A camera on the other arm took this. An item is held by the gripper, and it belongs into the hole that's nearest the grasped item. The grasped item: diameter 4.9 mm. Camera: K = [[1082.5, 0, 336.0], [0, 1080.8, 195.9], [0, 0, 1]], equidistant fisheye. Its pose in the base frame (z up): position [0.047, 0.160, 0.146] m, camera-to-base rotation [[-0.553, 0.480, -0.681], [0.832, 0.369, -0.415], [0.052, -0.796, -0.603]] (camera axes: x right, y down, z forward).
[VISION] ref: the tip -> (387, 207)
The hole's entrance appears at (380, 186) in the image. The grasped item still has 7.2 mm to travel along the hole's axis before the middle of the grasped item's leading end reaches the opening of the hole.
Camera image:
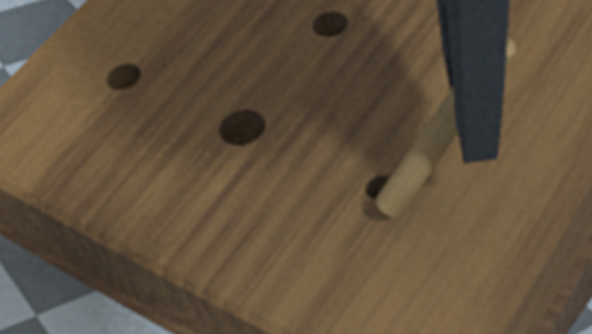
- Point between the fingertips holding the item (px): (469, 108)
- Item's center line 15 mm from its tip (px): (430, 146)
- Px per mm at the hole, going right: 5.7
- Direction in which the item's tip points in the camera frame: [-0.41, 0.64, 0.64]
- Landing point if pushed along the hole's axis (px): (391, 232)
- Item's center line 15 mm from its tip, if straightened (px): (378, 150)
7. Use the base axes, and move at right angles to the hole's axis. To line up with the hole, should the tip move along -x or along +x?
-x
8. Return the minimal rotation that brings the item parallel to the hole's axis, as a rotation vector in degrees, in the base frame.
[21, 24, -7]
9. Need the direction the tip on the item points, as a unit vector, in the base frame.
[0.10, -0.38, -0.92]
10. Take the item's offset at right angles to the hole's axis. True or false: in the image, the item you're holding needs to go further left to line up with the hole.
True
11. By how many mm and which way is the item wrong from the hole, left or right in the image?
0.8 mm right
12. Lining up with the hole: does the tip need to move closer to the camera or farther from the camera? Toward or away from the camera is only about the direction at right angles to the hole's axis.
Farther
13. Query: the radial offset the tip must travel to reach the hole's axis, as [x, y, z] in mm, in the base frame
[-6.9, -6.9, 2.4]
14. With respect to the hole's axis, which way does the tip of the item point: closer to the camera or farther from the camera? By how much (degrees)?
5 deg closer
